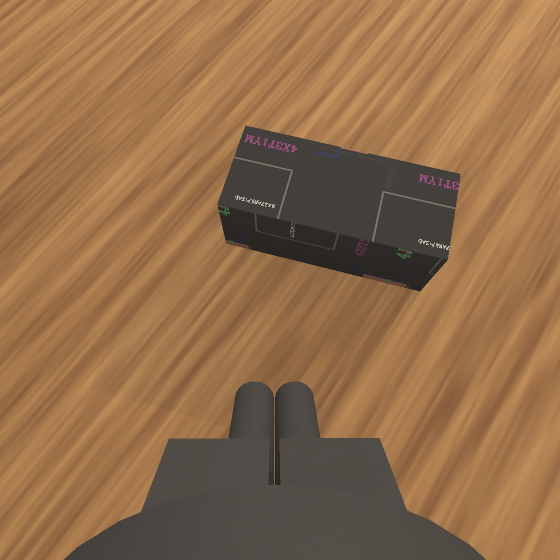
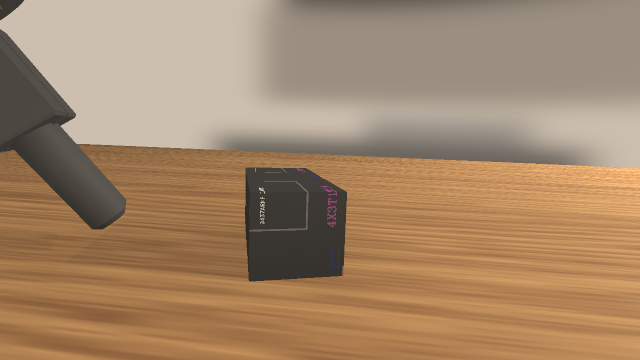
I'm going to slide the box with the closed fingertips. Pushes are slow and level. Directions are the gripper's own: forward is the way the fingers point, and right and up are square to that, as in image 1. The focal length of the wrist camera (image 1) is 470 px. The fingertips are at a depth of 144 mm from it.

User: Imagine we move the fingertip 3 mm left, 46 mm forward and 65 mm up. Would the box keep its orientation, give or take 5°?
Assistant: No.

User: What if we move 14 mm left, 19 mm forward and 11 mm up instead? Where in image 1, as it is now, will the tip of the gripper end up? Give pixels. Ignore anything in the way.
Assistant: (232, 342)

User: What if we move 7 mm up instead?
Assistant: (274, 377)
